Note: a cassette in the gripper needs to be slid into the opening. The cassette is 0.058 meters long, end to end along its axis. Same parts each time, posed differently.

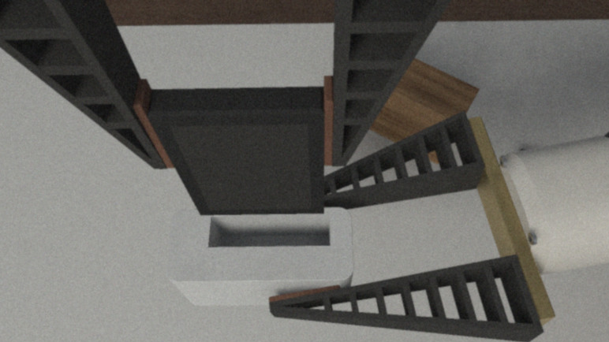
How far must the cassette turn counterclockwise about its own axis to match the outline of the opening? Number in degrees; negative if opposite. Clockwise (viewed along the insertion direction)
0

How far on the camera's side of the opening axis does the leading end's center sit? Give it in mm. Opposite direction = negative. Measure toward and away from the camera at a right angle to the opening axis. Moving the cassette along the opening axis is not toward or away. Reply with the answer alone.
0.0

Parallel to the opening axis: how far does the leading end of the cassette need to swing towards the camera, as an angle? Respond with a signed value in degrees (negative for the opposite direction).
0

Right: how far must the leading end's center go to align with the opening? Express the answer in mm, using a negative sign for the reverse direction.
0.0

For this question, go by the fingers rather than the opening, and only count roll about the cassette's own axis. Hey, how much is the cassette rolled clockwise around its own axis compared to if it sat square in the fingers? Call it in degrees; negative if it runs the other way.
0

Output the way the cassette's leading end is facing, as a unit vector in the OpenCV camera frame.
[0.02, 0.43, 0.90]

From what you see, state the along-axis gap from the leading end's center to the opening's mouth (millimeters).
23.3

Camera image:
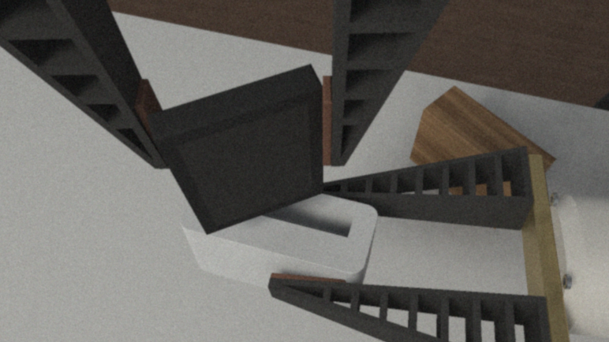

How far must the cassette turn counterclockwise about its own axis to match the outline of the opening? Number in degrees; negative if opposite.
-38

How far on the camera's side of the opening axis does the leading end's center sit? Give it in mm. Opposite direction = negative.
+6.7

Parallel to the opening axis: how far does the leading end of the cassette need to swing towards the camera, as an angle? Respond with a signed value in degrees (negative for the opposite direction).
+8

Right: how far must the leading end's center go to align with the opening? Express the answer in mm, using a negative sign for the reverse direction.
+10.9

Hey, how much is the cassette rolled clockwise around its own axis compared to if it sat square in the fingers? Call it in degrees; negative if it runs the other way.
-21

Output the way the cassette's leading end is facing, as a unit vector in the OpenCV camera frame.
[0.02, 0.43, 0.90]

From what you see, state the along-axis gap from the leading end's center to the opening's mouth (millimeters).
13.8

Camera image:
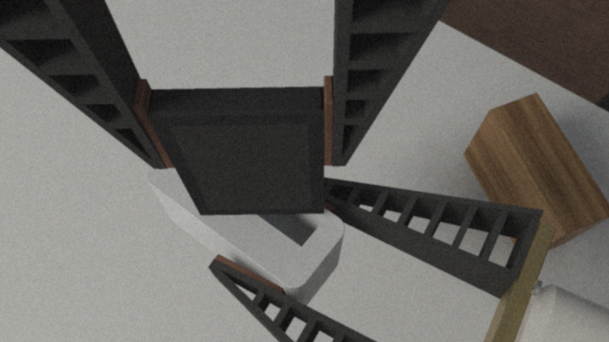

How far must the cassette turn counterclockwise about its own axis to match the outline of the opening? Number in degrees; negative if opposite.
-37

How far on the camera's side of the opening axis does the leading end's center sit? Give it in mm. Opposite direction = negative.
+4.6

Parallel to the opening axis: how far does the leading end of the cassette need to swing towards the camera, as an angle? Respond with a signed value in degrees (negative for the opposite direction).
-1

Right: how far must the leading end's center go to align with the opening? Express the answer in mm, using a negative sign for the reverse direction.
-0.4

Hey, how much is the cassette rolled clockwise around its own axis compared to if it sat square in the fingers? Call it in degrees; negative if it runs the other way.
0

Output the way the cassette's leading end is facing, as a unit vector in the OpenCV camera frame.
[0.02, 0.43, 0.90]

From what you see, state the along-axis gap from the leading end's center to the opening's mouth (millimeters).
1.0

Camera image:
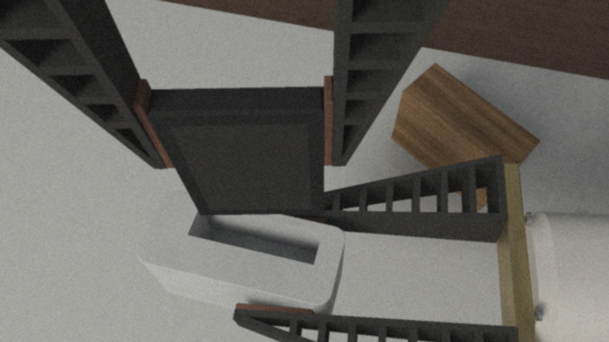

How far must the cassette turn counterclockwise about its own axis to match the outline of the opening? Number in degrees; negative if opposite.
-15

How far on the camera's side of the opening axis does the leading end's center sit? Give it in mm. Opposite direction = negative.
-5.0

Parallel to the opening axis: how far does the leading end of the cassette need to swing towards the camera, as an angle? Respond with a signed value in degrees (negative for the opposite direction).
+2

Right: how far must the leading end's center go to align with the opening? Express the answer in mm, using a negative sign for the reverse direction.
-5.4

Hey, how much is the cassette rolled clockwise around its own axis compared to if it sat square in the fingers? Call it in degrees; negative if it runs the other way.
0

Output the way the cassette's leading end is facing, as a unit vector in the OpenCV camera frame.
[0.02, 0.43, 0.90]

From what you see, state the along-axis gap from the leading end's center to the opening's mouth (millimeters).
10.8

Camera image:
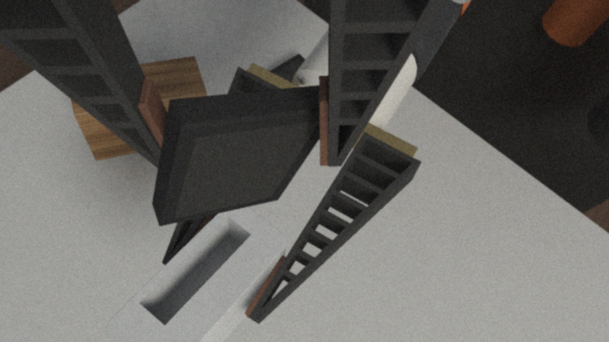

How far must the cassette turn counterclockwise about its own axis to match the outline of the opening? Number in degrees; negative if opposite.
+28

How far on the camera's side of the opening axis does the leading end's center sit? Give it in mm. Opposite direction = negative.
-10.2

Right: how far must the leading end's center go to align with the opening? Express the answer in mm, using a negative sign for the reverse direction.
-13.4

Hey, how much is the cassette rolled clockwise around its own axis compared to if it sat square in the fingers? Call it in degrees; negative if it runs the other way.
-23

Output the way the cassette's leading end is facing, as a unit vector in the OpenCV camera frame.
[-0.36, 0.41, 0.84]

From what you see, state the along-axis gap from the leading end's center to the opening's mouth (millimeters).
30.1

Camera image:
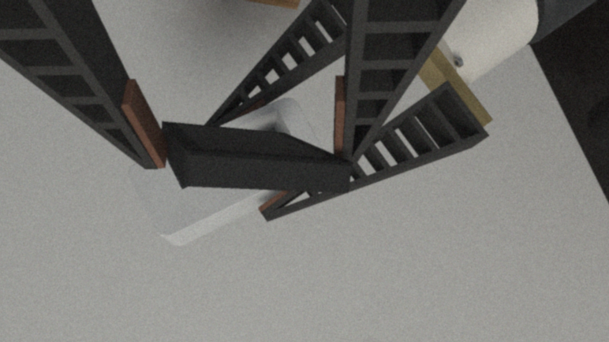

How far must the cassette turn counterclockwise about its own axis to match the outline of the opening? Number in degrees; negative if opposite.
+29

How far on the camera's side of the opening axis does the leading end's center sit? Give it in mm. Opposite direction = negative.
+2.5

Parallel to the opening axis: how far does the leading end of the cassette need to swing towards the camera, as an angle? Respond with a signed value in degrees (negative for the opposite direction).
+29

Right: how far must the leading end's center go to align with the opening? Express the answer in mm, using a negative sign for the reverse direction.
+2.0

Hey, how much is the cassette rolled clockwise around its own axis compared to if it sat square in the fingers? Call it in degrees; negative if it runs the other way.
+9

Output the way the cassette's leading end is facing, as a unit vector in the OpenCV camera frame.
[-0.38, -0.30, 0.87]

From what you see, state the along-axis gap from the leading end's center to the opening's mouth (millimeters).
19.0

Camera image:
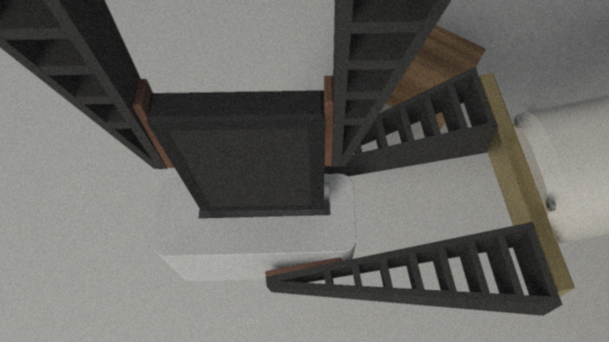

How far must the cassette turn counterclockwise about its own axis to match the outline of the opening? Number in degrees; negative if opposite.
+1

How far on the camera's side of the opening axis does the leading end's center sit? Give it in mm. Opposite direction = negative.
+2.3

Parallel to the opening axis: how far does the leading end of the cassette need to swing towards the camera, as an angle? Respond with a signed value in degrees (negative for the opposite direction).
0

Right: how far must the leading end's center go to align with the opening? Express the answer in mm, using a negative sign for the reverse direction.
+0.6

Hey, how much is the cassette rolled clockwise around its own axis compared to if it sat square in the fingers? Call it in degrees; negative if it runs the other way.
0

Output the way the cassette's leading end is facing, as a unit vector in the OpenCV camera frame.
[0.02, 0.38, 0.93]

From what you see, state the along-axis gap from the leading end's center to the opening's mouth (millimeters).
5.1

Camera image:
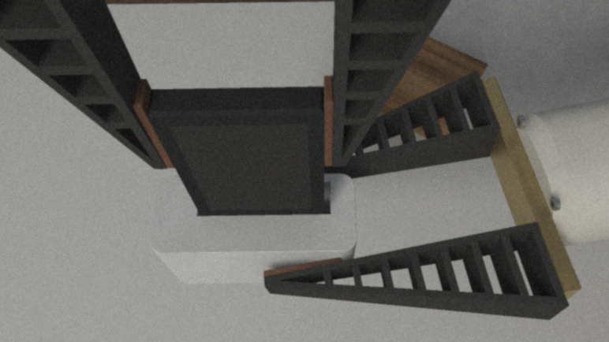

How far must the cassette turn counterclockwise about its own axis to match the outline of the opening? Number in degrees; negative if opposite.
0

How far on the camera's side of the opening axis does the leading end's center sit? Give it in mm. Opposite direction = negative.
+3.8

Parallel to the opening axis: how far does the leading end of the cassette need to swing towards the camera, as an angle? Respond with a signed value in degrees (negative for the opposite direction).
0

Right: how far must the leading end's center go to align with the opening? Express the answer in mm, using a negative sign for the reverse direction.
+1.1

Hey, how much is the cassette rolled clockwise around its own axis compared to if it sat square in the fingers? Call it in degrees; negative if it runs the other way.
0

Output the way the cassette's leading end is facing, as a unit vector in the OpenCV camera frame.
[0.02, 0.43, 0.90]

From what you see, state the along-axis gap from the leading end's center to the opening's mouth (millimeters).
2.7
